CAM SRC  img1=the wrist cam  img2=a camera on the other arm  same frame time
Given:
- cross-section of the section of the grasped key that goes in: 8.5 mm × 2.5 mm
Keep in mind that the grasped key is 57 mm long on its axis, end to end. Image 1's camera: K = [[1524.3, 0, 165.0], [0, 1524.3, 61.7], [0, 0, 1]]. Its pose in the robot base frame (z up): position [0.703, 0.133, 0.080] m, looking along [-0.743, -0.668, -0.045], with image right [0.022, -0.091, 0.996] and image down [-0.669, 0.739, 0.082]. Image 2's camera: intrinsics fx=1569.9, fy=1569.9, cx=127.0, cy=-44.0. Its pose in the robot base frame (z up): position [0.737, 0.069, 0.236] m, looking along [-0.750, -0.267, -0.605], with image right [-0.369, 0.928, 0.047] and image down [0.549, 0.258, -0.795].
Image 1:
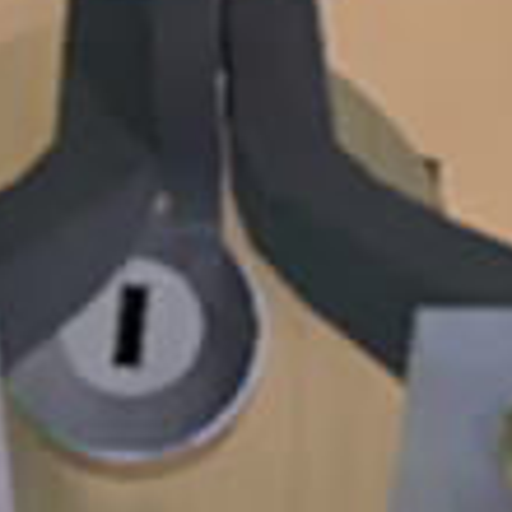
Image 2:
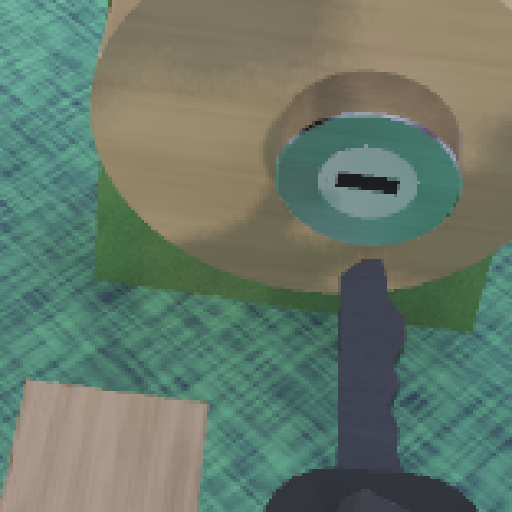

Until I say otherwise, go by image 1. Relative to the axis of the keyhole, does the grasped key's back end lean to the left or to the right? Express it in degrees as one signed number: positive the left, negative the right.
3
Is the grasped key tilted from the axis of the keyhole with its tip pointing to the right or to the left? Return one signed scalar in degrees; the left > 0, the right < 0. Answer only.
-3
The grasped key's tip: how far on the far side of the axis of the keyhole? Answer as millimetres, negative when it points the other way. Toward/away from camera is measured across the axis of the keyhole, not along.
-0.7
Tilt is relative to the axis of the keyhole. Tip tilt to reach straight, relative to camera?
2° toward the camera.
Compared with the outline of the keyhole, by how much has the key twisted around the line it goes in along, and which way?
Anticlockwise, 5°.
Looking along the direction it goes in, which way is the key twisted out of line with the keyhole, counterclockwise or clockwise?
It's twisted 5° counterclockwise out of line.
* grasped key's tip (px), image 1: (208, 249)
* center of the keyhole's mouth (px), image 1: (131, 325)
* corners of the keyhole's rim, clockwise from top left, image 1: (120, 282), (150, 284), (141, 370), (111, 367)
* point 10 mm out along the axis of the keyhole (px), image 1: (129, 291)
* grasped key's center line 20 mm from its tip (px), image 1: (202, 160)
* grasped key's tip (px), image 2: (371, 265)
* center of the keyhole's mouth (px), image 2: (367, 182)
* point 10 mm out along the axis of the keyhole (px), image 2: (366, 232)
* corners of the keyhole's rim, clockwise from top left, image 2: (337, 171), (400, 179), (397, 194), (335, 186)
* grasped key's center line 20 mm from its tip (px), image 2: (373, 393)
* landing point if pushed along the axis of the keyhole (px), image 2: (375, 146)
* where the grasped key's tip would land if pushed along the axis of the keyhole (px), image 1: (203, 332)
